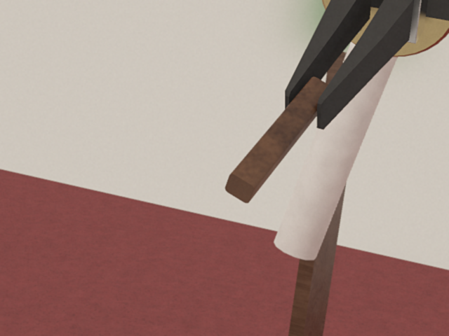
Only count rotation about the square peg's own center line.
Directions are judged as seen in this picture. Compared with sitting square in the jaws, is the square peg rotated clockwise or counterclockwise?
Clockwise

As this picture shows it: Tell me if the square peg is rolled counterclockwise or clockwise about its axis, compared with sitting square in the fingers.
Clockwise

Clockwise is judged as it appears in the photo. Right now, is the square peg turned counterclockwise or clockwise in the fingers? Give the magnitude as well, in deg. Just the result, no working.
18° clockwise

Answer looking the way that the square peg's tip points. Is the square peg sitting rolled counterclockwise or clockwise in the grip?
Counterclockwise
